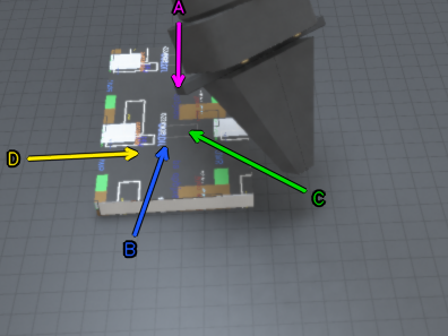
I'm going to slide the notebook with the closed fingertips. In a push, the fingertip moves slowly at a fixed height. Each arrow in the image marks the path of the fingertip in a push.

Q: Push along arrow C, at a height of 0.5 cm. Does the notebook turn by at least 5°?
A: Yes
